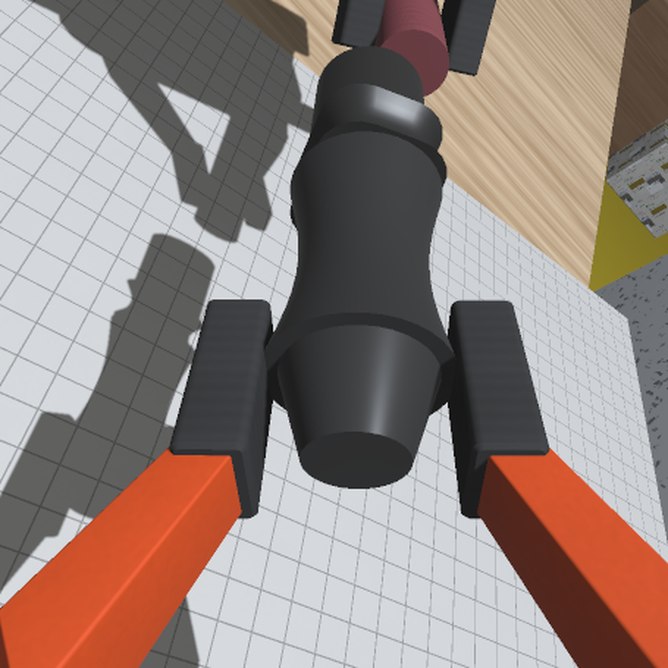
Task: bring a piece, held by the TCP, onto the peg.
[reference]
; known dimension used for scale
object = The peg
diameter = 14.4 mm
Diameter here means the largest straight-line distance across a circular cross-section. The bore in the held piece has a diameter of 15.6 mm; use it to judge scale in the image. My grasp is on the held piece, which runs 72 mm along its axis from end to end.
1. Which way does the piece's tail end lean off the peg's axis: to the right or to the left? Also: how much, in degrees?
1 deg left

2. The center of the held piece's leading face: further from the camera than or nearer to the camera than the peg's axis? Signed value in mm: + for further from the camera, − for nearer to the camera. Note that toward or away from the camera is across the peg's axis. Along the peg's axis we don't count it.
-0.6

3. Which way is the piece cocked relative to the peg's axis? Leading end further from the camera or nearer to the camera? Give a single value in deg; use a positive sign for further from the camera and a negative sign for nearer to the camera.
-2

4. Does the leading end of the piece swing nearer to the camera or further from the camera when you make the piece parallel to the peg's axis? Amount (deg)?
2 deg further
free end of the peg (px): (411, 65)
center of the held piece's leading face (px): (369, 94)
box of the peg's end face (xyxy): [374, 29, 449, 99]
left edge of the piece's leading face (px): (317, 97)
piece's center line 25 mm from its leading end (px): (366, 180)
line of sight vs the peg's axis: 27 deg
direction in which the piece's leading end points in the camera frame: [0.02, -0.69, 0.72]
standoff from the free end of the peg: 11.3 mm
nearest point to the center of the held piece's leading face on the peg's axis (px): (414, 94)
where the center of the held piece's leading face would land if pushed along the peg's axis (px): (369, 65)
